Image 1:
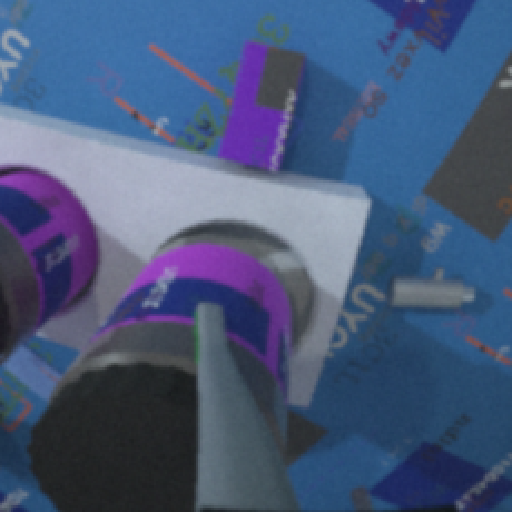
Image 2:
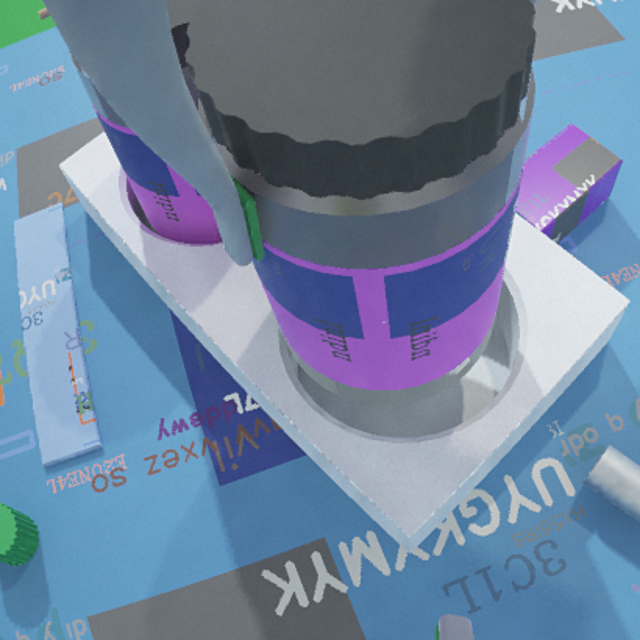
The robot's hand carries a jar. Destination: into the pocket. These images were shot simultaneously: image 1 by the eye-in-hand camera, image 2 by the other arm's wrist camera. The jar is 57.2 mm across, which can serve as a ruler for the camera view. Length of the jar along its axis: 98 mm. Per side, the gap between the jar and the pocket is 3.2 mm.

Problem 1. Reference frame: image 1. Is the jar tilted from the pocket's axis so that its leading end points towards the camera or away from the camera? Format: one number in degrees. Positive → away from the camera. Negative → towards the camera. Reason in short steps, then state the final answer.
If it were straight, the jar would be seen about 26° from end-on
It's seen about 27° from end-on
Its tail end leans 27 - 26 = 1° away from the camera, so its leading end points towards the camera
Answer: -1
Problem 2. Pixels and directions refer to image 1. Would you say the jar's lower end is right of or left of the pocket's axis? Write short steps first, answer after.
Leading end at [213, 303], pocket at [228, 303]
Gap along the axis ≈ 2.0 mm
Pushed straight in, it lands at [214, 301]
Its miss has a component of 14.2 px left
Scale that way ≈ 2.68 px/mm
Offset = 14.2 / 2.68 = 5.3 mm
Answer: Left
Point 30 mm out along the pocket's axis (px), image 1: [217, 340]
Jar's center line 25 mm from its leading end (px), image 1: [202, 335]
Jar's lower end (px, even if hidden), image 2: [388, 306]
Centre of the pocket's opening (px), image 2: [402, 322]
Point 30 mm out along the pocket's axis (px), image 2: [401, 262]
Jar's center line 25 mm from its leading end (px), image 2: [382, 258]
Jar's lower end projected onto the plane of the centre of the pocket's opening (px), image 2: [388, 310]
